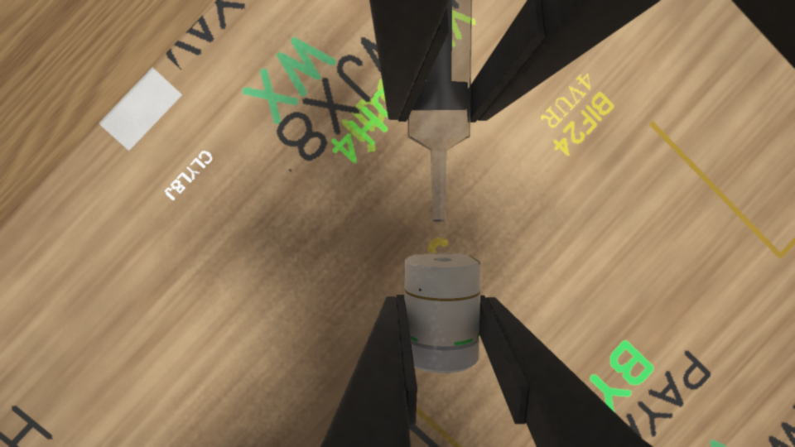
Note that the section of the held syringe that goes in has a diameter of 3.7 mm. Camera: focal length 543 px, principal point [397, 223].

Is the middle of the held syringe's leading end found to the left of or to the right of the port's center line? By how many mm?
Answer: left, 1.1 mm
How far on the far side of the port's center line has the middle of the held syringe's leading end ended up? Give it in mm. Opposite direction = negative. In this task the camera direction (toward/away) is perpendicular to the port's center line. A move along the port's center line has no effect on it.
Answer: 4.7
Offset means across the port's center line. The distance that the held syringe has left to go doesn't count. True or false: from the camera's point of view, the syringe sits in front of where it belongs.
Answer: False
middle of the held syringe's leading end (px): [438, 220]
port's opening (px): [442, 259]
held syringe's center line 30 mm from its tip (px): [438, 89]
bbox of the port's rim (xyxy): [433, 257, 451, 261]
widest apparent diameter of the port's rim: 18 px
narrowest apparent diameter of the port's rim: 4 px
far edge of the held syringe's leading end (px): [438, 219]
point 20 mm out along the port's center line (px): [444, 171]
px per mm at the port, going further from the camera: 0.9
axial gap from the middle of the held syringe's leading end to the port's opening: 8.4 mm
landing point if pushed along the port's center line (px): [437, 255]
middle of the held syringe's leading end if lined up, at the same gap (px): [443, 223]
